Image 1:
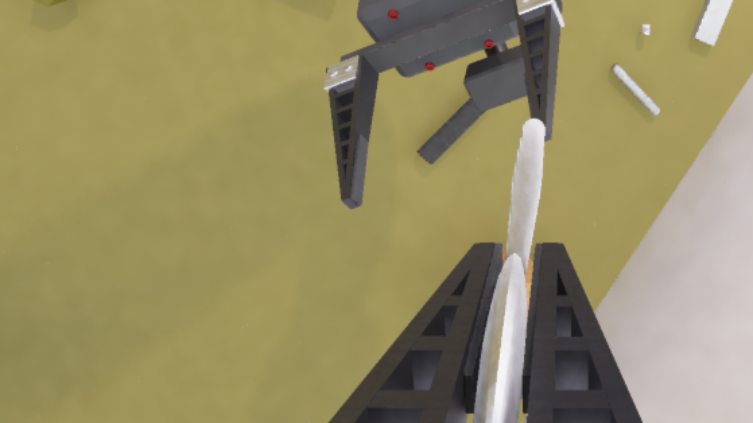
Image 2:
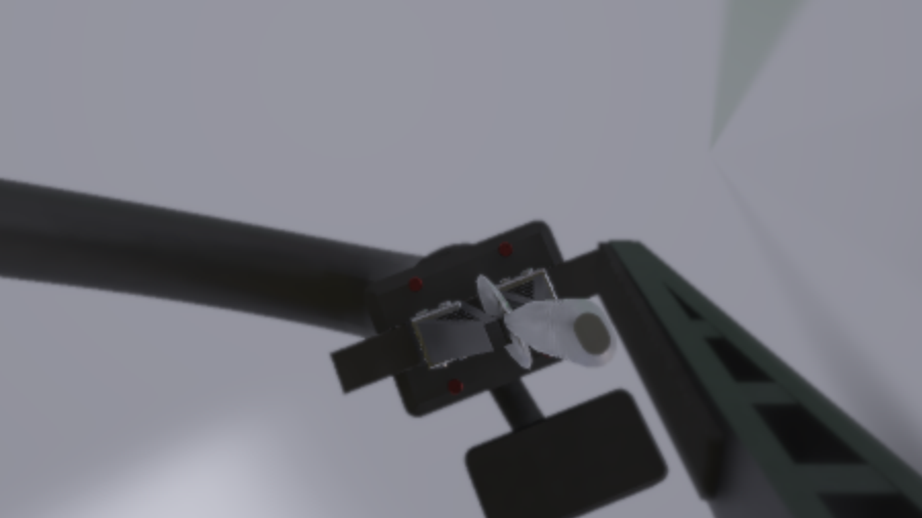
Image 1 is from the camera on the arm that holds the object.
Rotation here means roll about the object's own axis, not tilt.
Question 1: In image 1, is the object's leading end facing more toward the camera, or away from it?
away

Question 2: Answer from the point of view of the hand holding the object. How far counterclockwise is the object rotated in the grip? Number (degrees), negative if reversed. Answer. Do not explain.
-5.7
